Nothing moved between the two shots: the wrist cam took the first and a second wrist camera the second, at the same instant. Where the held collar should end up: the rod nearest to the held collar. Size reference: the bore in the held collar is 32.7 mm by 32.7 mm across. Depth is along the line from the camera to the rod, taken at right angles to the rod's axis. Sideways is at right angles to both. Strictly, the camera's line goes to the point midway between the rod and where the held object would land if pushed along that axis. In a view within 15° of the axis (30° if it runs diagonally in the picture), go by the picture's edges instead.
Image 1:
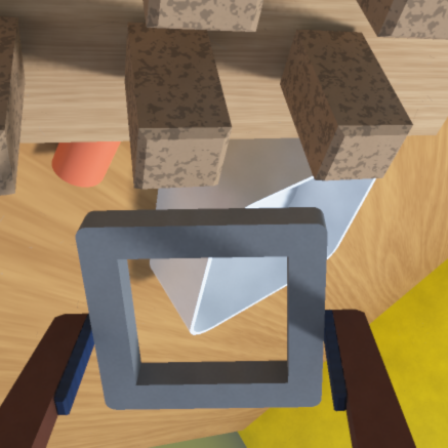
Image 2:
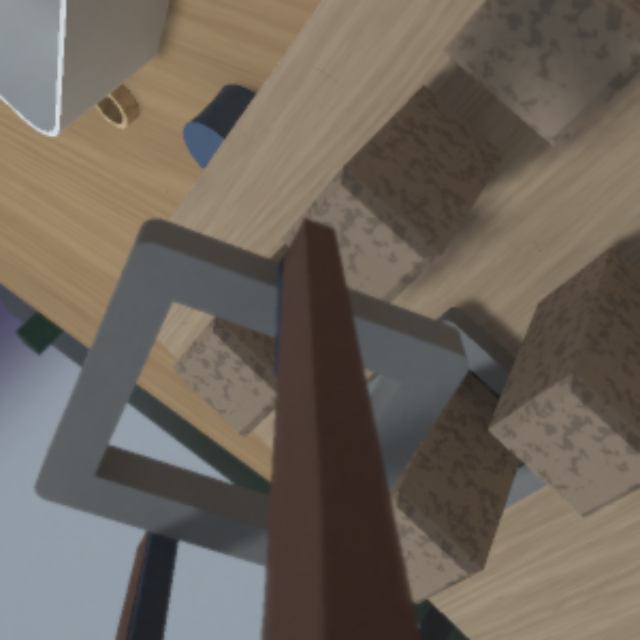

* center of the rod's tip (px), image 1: (182, 164)
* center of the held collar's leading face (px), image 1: (210, 303)
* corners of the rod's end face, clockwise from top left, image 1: (147, 139), (224, 138), (213, 185), (142, 189)
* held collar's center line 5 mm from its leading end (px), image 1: (208, 320)
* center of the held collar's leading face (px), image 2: (246, 398)
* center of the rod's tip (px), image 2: (353, 252)
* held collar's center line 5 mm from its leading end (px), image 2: (244, 423)
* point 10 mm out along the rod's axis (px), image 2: (329, 280)
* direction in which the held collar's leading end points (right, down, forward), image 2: [0.00, -0.40, 0.92]
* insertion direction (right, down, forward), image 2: [0.46, -0.38, 0.80]
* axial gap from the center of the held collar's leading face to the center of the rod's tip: 40.0 mm
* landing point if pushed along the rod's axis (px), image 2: (356, 258)
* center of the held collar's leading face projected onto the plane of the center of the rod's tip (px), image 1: (185, 161)

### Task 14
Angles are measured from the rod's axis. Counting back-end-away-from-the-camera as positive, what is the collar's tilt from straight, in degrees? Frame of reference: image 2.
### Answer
-16 degrees

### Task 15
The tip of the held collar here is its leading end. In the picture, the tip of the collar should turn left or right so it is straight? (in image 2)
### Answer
right

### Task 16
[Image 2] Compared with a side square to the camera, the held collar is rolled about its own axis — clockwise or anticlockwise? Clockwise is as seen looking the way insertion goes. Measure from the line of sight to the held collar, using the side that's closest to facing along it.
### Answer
clockwise

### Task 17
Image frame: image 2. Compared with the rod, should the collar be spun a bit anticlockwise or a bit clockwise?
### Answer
clockwise

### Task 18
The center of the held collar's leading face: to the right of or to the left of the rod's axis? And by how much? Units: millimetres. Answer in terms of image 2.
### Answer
1.2 mm right

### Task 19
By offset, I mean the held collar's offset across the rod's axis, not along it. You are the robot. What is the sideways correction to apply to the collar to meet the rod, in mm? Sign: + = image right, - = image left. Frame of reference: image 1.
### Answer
-1.0 mm

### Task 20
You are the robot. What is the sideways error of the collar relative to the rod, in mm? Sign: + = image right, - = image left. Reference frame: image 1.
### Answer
+1.0 mm
